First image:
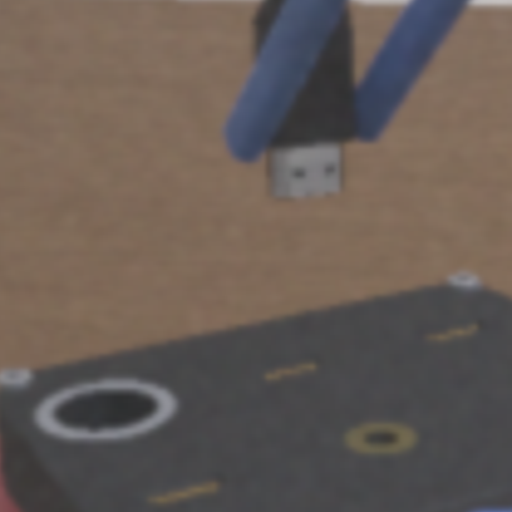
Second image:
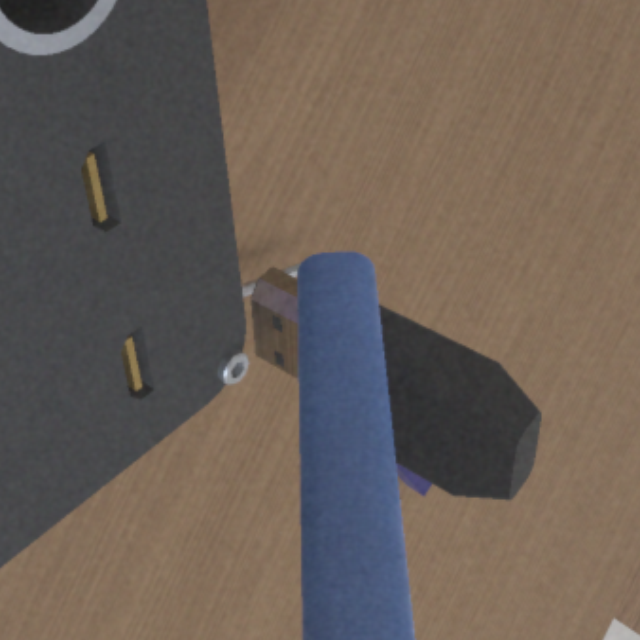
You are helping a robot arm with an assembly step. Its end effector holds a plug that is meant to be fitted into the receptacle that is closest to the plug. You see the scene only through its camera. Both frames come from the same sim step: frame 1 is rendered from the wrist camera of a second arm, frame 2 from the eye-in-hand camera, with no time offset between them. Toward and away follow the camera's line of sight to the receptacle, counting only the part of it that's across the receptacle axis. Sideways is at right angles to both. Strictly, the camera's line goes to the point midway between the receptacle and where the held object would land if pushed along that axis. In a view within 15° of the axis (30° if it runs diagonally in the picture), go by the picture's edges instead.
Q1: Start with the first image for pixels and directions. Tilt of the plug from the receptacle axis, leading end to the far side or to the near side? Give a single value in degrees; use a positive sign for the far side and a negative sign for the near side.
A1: -6

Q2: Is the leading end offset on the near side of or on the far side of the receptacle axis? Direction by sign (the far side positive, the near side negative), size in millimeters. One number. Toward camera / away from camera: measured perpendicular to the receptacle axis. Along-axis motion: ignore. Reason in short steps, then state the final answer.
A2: The first image: leading end at (309, 193), receptacle at (288, 367)
The second image: leading end at (262, 316), receptacle at (100, 190)
Let g be the gap along the axis, d the offset away from the first image's camera, and s the offset to the right in the first image
s ≈ 5.1 mm
In the first image it looks 30.4 mm out along the axis: 0.92 g + 0.39 d = 30.4
In the second image it looks 3.6 mm across the axis (down is positive): -0.44 d + 0.9 s = 3.6
Solving: g = 32.1 mm, d = 2.2 mm
So: 2.2

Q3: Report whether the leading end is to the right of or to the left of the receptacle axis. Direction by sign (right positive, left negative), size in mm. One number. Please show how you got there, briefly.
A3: Leading end at (309, 193), receptacle at (288, 367)
Gap along the axis ≈ 32.0 mm
Pushed straight in, it lands at (316, 361)
Its miss has a component of 28.1 px right
Scale that way ≈ 5.49 px/mm
Offset = 28.1 / 5.49 = 5.1 mm
So: 5.1

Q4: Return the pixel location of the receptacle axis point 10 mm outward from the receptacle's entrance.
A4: (285, 316)

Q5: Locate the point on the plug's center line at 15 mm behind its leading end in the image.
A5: (306, 108)

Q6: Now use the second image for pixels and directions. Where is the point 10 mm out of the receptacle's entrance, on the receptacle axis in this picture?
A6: (145, 216)

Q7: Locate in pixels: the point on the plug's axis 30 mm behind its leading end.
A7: (472, 428)

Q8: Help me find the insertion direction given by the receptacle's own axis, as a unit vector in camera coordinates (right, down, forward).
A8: [-0.70, -0.34, 0.62]

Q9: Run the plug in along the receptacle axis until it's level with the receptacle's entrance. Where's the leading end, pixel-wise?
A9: (106, 222)
